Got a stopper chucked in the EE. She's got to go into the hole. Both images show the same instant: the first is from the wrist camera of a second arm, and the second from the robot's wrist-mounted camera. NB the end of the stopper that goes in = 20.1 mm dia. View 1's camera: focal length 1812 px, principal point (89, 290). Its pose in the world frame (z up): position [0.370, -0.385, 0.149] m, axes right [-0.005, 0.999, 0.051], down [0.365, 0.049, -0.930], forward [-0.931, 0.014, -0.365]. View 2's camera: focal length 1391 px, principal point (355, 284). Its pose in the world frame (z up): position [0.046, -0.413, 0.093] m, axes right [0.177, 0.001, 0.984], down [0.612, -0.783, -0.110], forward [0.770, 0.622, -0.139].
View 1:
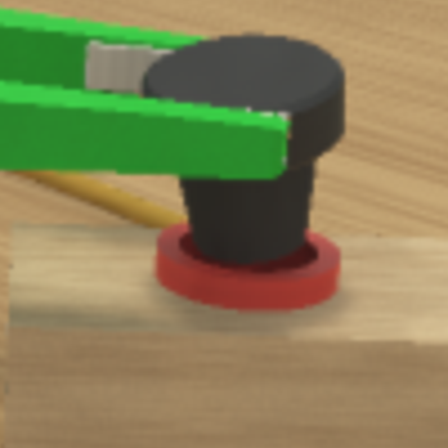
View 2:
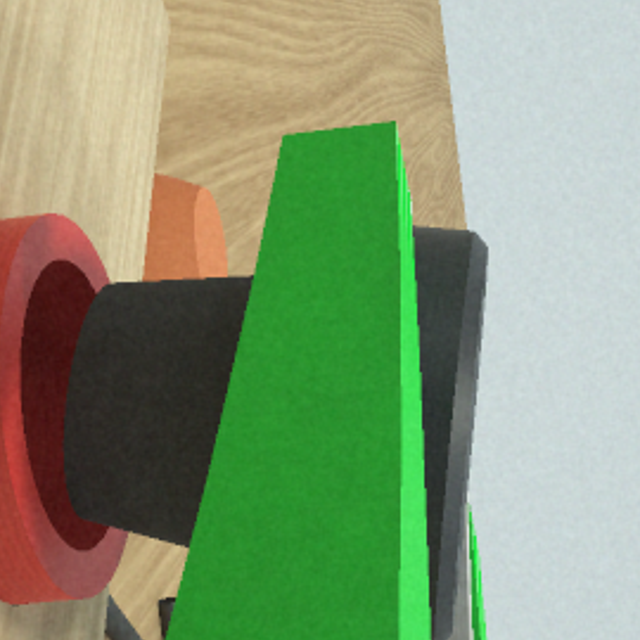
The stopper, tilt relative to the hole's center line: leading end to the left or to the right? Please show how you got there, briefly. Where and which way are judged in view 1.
Leading end at (249, 235)
20 mm back along its center line: (243, 109)
If it were straight, that would be at (261, 101)
The difference has a component of 17.1 px to the left
At about 7.16 px/mm, that's 17.1 / 7.16 = 2.4 mm
Its tail end leans asin(2.4 / 20) = 7° that way, so its leading end points to the right
Final answer: Right
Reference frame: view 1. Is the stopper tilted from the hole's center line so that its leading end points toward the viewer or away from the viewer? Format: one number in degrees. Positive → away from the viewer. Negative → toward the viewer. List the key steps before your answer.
If it were straight, the stopper would be seen about 71° from end-on
It's seen about 61° from end-on
Its tail end leans 71 - 61 = 10° toward the viewer, so its leading end points away from the viewer
Final answer: 10
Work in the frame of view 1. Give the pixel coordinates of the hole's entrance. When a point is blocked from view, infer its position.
(248, 247)
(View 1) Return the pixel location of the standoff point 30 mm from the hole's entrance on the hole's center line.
(266, 45)
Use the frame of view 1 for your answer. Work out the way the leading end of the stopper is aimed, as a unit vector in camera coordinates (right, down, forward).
[0.09, 0.86, 0.50]
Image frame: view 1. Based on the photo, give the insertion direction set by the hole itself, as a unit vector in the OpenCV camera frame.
[-0.05, 0.93, 0.37]
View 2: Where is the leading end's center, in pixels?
(101, 400)
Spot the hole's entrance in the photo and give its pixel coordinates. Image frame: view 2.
(77, 403)
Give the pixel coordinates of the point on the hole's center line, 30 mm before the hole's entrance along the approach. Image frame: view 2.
(505, 359)
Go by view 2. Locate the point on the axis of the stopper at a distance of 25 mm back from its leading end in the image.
(459, 437)
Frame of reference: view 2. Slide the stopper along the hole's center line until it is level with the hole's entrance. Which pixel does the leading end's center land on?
(76, 402)
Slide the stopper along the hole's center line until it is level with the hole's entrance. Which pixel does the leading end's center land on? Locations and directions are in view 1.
(248, 247)
